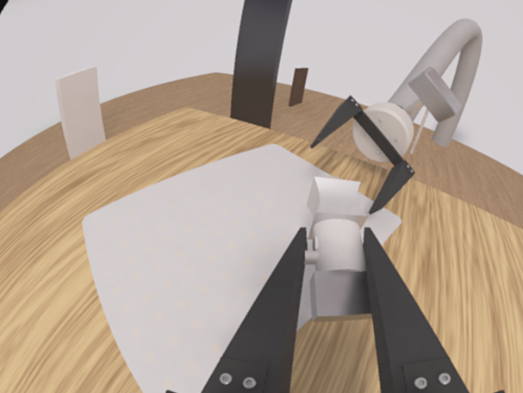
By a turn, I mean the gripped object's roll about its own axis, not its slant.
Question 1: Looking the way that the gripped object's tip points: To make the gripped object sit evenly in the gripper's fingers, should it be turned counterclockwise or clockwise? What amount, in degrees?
Counterclockwise, 14.7°
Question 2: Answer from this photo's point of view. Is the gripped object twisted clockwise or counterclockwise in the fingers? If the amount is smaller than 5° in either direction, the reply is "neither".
Clockwise
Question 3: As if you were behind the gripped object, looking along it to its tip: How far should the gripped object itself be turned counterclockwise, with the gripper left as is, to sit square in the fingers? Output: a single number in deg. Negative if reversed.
14.7
